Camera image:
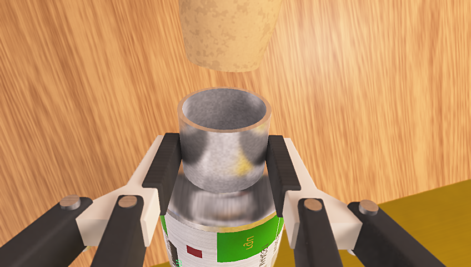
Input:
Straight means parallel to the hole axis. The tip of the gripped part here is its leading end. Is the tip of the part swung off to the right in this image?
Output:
No.
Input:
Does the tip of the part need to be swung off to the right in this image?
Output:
Yes.
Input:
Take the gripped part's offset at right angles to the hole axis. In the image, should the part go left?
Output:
No
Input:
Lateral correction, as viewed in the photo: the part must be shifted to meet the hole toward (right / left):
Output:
Right
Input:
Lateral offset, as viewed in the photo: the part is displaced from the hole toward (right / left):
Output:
Left
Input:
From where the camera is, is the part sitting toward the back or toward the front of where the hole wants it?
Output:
back
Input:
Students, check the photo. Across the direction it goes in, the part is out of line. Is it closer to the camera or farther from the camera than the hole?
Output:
Farther
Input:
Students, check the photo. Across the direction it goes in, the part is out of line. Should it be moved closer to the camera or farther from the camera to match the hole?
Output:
Closer
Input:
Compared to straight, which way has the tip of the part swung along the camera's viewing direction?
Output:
Toward the camera
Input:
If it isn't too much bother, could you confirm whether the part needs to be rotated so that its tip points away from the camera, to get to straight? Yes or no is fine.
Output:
Yes
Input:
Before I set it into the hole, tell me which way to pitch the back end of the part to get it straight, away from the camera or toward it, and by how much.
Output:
Toward the camera by 3°
